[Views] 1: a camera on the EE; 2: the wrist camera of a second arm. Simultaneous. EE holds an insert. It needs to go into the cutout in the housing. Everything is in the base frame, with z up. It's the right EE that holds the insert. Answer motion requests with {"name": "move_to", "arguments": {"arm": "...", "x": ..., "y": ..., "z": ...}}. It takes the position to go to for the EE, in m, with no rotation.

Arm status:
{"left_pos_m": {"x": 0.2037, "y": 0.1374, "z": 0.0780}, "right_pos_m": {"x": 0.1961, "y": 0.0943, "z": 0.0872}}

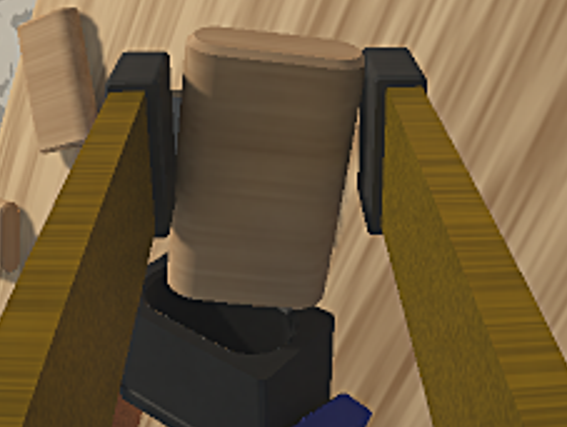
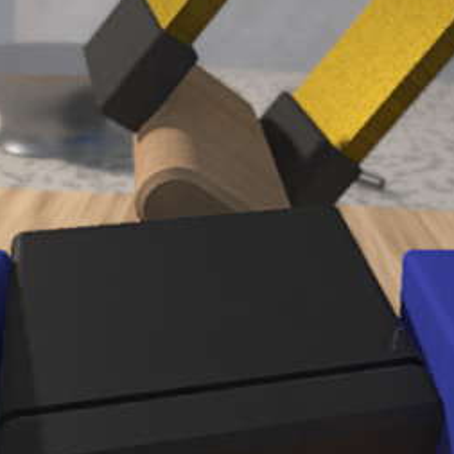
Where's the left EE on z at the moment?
0.0780 m
